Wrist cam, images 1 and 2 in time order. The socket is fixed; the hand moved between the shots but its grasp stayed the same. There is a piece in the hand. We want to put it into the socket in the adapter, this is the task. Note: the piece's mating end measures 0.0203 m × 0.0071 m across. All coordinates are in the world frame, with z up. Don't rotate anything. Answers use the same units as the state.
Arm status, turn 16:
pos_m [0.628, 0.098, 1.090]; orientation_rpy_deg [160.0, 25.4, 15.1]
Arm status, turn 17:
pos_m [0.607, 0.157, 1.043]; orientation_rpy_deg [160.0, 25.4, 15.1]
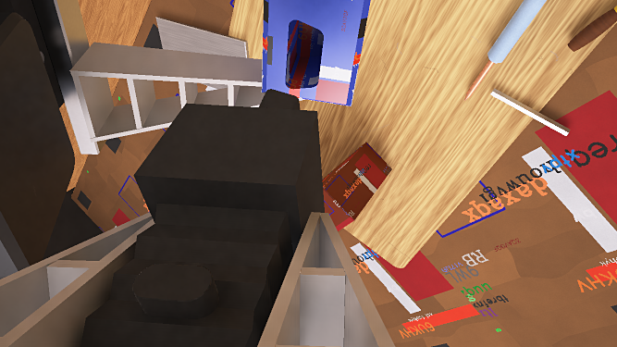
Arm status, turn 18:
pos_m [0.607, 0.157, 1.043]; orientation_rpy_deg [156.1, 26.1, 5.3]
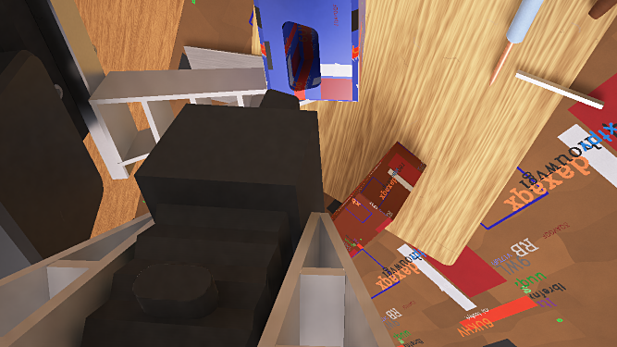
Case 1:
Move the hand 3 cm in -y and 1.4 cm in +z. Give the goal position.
[0.607, 0.127, 1.057]

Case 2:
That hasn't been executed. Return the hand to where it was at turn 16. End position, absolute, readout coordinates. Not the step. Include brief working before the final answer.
Now at [0.607, 0.157, 1.043]
Move by [0.021, -0.059, 0.047]
x: 0.607 + 0.021 = 0.628
y: 0.157 - 0.059 = 0.098
z: 1.043 + 0.047 = 1.090
Final answer: [0.628, 0.098, 1.090]
